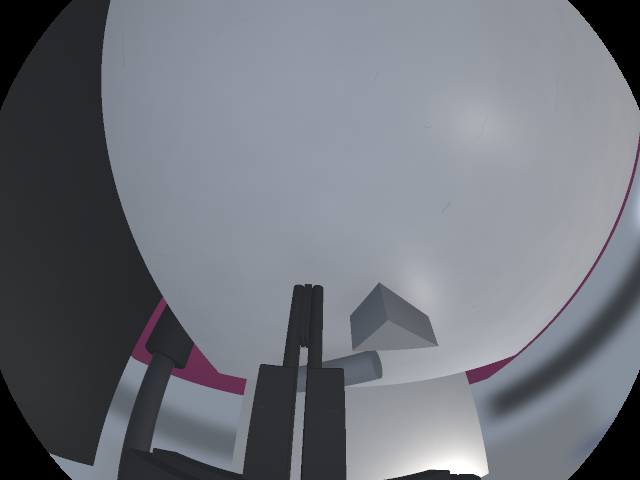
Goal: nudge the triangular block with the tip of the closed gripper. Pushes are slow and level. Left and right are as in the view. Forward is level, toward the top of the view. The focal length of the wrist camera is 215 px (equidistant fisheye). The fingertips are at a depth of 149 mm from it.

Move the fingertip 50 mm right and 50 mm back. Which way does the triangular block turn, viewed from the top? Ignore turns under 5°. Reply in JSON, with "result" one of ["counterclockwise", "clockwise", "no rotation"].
{"result": "counterclockwise"}

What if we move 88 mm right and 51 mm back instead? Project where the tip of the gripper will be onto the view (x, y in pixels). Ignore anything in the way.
(407, 325)

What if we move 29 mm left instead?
(268, 289)

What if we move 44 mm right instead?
(370, 290)

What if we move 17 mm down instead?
(310, 274)

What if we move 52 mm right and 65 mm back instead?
(366, 335)
